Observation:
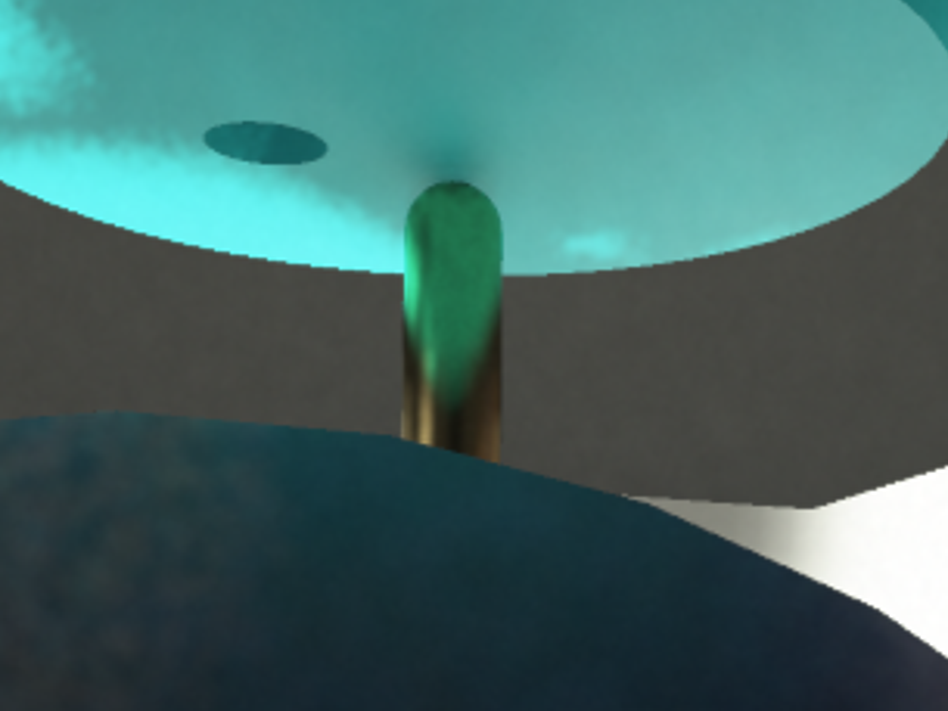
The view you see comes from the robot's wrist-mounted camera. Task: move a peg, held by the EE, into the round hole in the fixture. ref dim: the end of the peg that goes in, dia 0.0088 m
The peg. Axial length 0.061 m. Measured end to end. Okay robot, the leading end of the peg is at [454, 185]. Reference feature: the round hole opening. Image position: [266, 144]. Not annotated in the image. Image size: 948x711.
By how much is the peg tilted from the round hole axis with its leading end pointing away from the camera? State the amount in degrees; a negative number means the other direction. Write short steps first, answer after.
Leading end at [454, 185]
20 mm back along its center line: [451, 405]
If it were straight, that would be at [453, 407]
The difference has a component of 2.2 px closer to the camera
At about 1.82 px/mm, that's 2.2 / 1.82 = 1.2 mm
Its back end leans asin(1.2 / 20) = 3° that way, so its leading end points farther from the camera
So: 3
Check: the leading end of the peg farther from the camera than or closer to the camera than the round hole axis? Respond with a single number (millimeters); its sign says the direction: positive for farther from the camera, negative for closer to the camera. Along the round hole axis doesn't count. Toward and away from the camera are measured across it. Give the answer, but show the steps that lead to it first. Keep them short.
Leading end at [454, 185], round hole at [266, 144]
Gap along the axis ≈ 0.2 mm
Pushed straight in, it lands at [454, 182]
Its miss has a component of 27.1 px farther from the camera
Scale that way ≈ 3.92 px/mm
Offset = 27.1 / 3.92 = 6.9 mm
So: 6.9
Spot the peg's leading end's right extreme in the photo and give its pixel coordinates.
[476, 186]
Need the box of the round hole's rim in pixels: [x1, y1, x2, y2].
[203, 121, 328, 165]
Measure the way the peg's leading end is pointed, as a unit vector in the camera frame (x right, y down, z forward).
[0.00, -1.00, 0.07]
